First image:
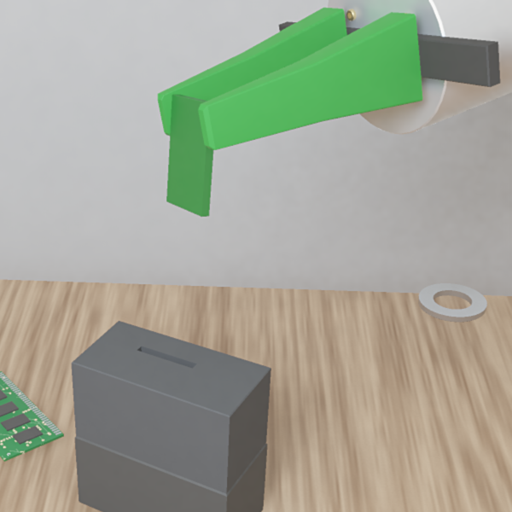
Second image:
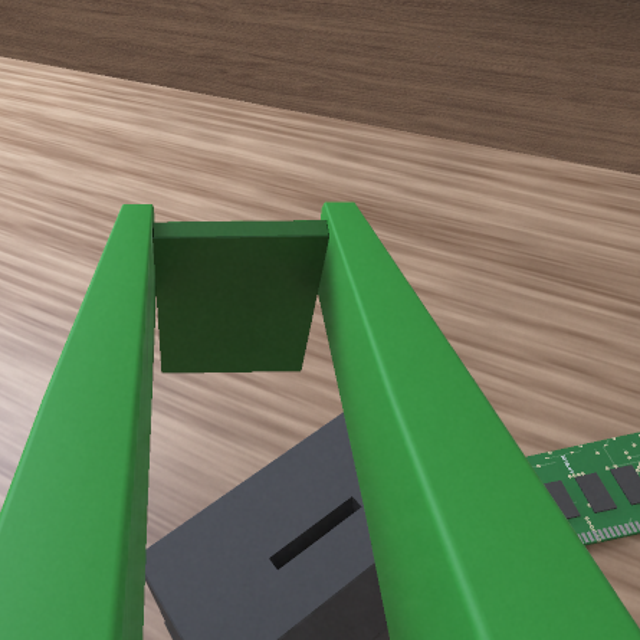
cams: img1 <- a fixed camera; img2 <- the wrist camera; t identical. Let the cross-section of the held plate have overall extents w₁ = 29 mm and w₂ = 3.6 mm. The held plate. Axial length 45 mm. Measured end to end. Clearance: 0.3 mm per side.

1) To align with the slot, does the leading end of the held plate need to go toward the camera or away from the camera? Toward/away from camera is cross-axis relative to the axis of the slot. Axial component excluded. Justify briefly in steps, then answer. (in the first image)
The first image: tip at [187, 208], slot at [166, 356]
The second image: tip at [231, 365], slot at [316, 532]
Let g be the gap along the axis, d the offset away from the first image's camera, and s the offset to the right in the first image
s ≈ 8.7 mm
In the first image it looks 61.0 mm out along the axis: 0.82 g + 0.57 d - 0.01 s = 61.0
In the second image it looks -11.8 mm across the axis (right is positive): 0.86 d - 0.52 s = -11.8
Solving: g = 80.4 mm, d = -8.5 mm
Answer: away
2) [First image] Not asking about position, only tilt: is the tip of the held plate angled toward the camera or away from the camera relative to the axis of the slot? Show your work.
If it were straight, the held plate would be seen about 64° from end-on
It's seen about 77° from end-on
Its top leans 77 - 64 = 13° away from the camera, so its tip points toward the camera
Answer: toward
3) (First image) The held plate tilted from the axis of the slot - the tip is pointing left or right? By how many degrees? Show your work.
Tip at [187, 208]
30 mm back along its center line: [191, 135]
If it were straight, that would be at [187, 140]
The difference has a component of 4.0 px right
At about 2.52 px/mm, that's 4.0 / 2.52 = 1.6 mm
Its top leans asin(1.6 / 30) = 3° that way, so its tip points left
Answer: left, 3°
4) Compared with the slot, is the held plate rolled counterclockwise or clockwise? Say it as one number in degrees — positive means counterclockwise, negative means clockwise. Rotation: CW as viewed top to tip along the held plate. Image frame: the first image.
-32
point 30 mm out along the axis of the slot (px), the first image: [166, 301]
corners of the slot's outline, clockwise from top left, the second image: [268, 558], [352, 496], [361, 506], [277, 570]
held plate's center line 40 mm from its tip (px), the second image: [239, 246]
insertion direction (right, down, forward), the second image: [0.17, 0.76, 0.63]
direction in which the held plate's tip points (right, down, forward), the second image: [-0.01, 0.66, 0.75]
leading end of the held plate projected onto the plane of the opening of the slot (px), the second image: [274, 548]
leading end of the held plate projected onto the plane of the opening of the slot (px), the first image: [185, 367]
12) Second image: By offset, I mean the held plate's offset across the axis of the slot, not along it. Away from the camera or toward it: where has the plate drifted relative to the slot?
Toward it
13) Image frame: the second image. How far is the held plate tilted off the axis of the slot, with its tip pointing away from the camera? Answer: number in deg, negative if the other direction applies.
10
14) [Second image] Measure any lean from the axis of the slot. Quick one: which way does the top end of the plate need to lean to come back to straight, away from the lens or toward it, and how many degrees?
Away from the lens, 10°
